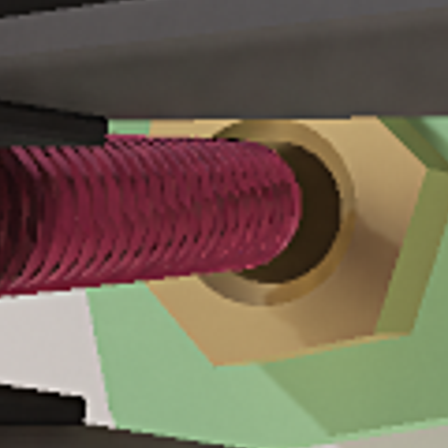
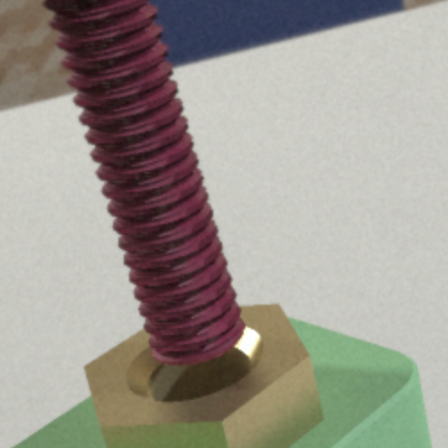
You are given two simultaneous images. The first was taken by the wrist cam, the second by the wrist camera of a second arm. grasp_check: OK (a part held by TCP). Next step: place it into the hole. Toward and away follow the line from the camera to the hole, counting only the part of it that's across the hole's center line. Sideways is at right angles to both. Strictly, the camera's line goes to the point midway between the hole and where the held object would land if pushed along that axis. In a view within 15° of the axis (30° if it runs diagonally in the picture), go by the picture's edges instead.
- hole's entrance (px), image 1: (261,211)
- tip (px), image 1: (239,204)
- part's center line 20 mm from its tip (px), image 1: (136,208)
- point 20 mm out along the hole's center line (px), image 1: (161,199)
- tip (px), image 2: (200,342)
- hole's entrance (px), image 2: (195,361)
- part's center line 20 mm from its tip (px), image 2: (157,198)
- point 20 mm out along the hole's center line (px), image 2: (157,221)
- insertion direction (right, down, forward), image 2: [0.11, 0.89, 0.43]
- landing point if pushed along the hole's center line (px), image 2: (204,359)
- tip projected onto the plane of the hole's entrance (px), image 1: (251,205)
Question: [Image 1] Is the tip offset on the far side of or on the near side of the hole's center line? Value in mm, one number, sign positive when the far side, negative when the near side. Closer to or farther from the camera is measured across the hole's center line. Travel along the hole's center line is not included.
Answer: +1.0
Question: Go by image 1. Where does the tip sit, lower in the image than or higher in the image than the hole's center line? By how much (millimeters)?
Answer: 0.4 mm higher
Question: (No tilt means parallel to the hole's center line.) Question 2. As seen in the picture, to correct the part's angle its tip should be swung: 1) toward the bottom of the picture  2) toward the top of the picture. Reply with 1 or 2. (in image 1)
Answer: 1
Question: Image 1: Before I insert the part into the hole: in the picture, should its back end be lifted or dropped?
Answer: Lifted
